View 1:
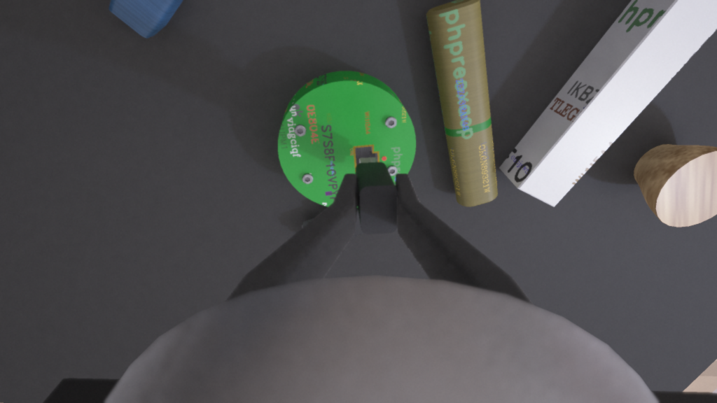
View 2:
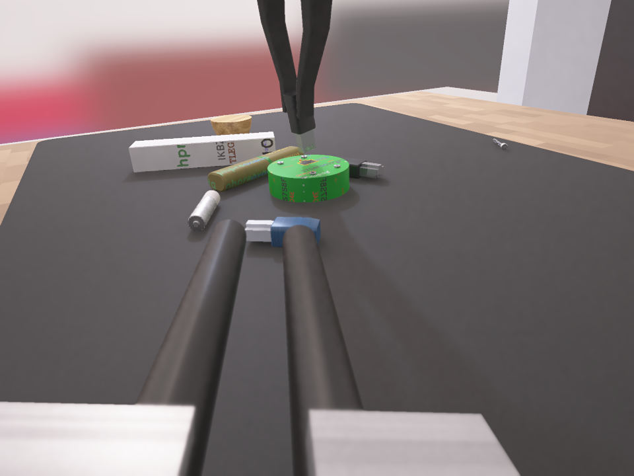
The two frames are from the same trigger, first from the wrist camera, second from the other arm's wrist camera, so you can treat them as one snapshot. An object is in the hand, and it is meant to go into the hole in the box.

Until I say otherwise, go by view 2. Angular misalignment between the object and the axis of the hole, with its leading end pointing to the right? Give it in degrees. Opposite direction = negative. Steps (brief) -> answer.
Leading end at (307, 149)
20 mm back along its center line: (302, 123)
If it were straight, that would be at (306, 121)
The difference has a component of 3.8 px to the left
At about 1.41 px/mm, that's 3.8 / 1.41 = 2.7 mm
Its back end leans asin(2.7 / 20) = 8° that way, so its leading end points to the right
Answer: 8
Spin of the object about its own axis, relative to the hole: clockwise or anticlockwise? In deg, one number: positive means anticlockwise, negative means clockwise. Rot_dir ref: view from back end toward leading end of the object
-2
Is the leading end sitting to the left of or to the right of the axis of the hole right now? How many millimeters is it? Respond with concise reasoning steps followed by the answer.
Leading end at (307, 149), hole at (307, 162)
Gap along the axis ≈ 9.1 mm
Pushed straight in, it lands at (308, 161)
Its miss has a component of 0.3 px to the right
Scale that way ≈ 1.36 px/mm
Offset = 0.3 / 1.36 = 0.2 mm
Answer: 0.2 mm right
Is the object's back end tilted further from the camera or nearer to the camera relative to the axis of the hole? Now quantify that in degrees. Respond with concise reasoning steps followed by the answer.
If it were straight, the object would be seen about 76° from end-on
It's seen about 69° from end-on
Its back end leans 76 - 69 = 7° nearer to the camera, so its leading end points further from the camera
Answer: 7° nearer
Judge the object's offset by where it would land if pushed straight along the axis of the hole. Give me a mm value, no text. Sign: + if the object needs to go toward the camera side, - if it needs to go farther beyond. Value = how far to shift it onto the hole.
0.9
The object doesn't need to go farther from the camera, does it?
No, it doesn't.
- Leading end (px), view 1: (367, 171)
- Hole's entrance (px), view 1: (364, 160)
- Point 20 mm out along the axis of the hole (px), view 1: (369, 182)
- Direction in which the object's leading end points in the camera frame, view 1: [-0.06, -0.35, 0.93]
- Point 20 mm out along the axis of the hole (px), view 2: (306, 135)
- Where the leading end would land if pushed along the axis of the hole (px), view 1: (365, 161)
